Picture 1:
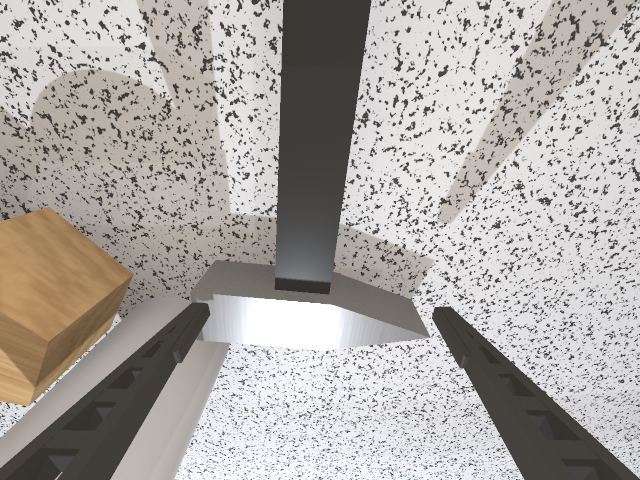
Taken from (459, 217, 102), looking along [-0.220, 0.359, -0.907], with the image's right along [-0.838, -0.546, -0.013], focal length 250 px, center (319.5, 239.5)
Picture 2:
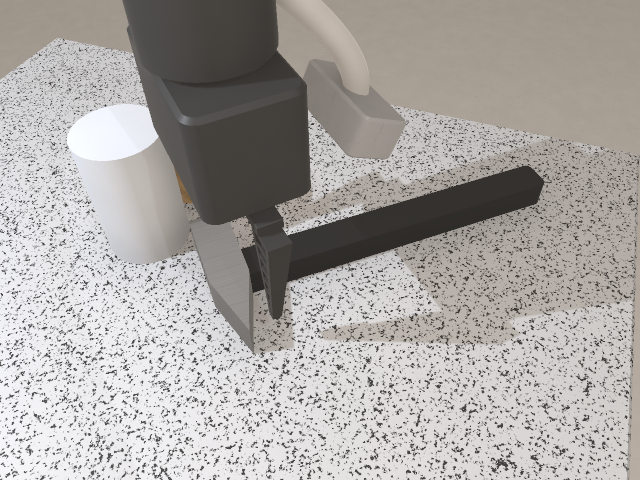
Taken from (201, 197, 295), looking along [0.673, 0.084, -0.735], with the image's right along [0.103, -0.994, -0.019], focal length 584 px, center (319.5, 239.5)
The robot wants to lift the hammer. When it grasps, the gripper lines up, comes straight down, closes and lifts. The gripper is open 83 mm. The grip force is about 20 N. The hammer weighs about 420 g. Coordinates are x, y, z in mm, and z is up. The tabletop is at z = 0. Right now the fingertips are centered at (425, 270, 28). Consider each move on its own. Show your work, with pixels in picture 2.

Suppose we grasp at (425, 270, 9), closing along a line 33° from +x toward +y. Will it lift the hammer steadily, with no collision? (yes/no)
Open fingertips: (226, 237) and (275, 329)
Their height above the table: 9 mm
Way in: a finger hits the hammer at (219, 222).
Answer: no

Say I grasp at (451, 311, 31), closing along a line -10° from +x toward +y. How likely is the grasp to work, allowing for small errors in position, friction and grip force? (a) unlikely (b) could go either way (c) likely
Open fingertips: (161, 270) and (215, 179)
Their height above the table: 31 mm
Way in: clear.
Between the pads: nothing. They close 7 mm short of it.
Answer: a
